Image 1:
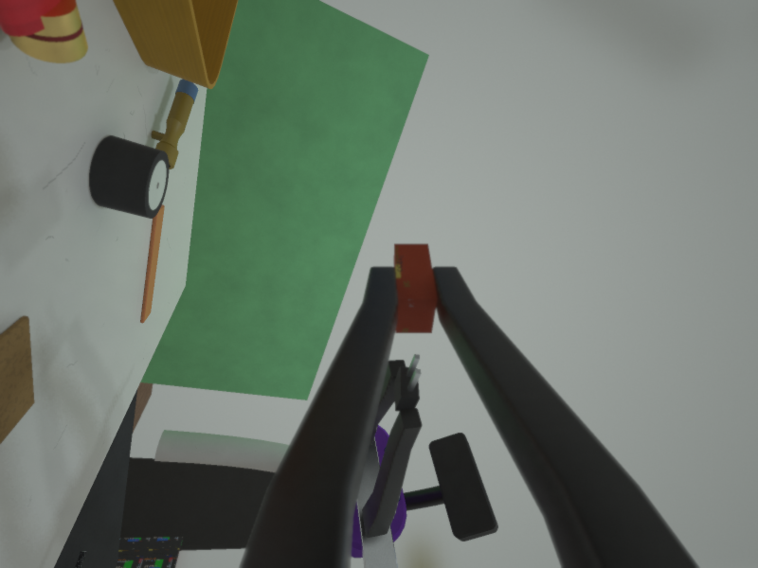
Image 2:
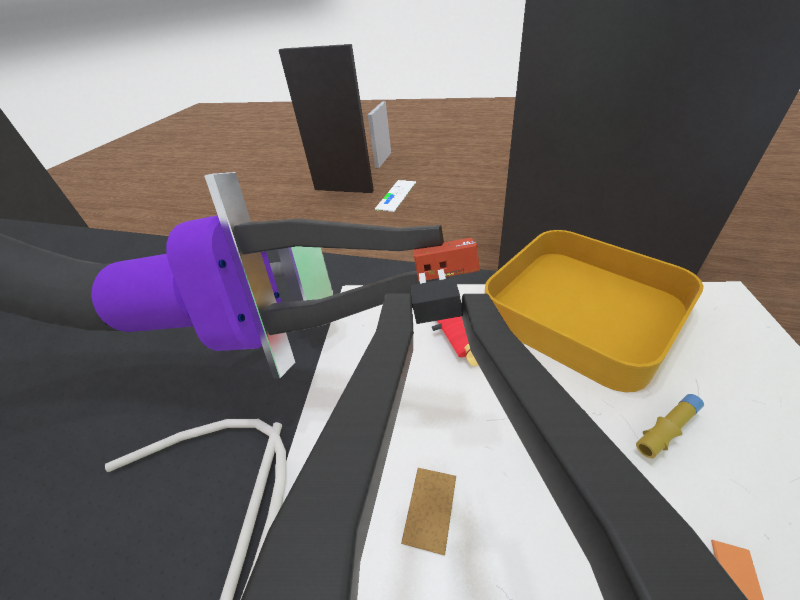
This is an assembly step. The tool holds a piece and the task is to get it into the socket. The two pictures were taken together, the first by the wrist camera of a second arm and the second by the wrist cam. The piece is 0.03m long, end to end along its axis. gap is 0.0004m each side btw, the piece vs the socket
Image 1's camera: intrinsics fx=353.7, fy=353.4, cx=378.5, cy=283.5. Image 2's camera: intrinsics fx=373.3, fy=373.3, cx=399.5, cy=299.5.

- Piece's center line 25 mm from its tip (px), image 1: [405, 391]
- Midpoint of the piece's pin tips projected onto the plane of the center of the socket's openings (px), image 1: [423, 320]
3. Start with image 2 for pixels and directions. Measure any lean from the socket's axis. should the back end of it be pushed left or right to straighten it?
left
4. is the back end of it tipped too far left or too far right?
right
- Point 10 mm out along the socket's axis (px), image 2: [436, 271]
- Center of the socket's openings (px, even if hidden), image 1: [410, 315]
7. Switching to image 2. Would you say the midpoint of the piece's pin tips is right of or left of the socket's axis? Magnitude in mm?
Left, 3.4 mm
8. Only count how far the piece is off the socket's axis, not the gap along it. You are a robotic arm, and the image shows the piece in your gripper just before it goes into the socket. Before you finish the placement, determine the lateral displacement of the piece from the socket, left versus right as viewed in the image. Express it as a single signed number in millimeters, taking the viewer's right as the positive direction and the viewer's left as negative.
-3.4 mm
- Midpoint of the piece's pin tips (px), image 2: [431, 273]
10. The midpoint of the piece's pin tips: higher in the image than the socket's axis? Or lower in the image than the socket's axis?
Higher
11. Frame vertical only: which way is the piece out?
Toward the top
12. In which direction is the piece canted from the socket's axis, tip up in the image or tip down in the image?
Up
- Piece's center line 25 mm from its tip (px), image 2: [436, 303]
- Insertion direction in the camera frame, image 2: [0.03, -0.33, 0.94]
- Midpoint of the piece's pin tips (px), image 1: [417, 363]
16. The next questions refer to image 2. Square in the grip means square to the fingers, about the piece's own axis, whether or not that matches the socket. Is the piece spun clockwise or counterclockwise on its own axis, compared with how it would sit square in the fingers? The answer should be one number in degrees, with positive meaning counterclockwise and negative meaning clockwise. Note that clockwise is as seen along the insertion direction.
12
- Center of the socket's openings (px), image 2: [435, 266]
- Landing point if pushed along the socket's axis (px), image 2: [428, 257]
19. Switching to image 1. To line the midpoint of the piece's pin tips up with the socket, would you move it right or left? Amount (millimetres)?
Left, 5.3 mm
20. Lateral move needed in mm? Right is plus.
-5.3 mm
